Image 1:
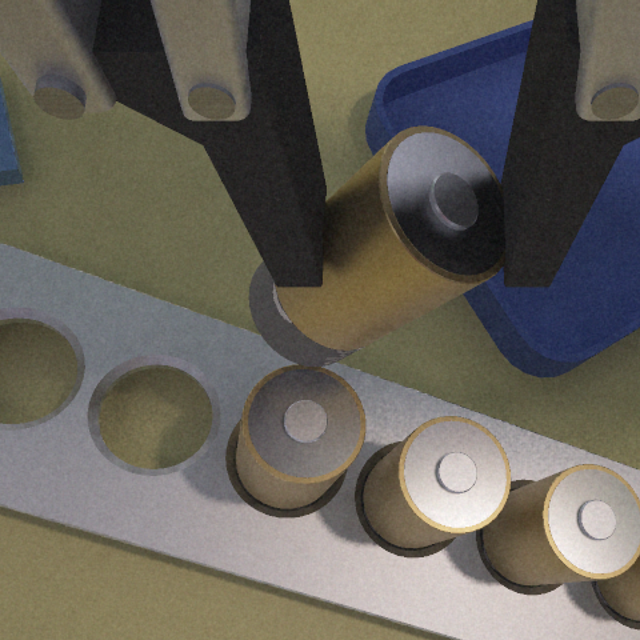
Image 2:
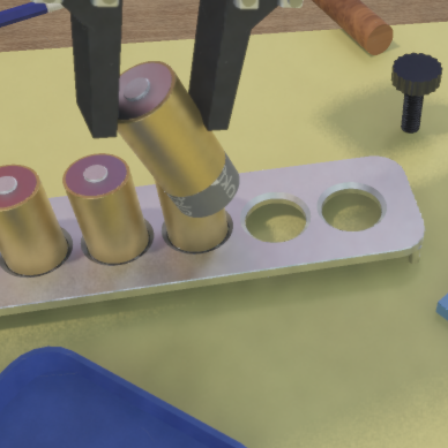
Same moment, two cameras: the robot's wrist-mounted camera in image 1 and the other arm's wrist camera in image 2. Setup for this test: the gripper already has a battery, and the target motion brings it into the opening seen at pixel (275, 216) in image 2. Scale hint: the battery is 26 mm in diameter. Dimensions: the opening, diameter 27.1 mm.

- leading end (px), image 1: (306, 307)
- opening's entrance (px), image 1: (155, 413)
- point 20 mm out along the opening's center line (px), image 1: (149, 390)
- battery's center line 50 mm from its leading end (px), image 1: (451, 203)
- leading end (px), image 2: (207, 189)
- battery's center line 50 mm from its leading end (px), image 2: (137, 90)
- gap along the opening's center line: 41 mm
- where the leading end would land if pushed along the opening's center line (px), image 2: (220, 262)
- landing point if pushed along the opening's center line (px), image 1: (287, 370)
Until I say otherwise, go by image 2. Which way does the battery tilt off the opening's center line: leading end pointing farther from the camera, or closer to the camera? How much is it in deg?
farther, 4.8 deg
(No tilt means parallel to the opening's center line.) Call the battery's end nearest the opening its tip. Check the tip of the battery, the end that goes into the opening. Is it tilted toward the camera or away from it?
Away from it
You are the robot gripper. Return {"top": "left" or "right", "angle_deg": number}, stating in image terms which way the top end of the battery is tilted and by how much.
{"top": "left", "angle_deg": 18.6}
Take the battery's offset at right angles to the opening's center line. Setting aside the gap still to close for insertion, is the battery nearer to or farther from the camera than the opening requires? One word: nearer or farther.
nearer
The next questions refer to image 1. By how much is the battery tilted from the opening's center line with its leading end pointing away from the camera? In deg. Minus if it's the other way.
1.9
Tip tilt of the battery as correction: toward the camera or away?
As correction, the tip should be tilted 1.9° toward the camera.
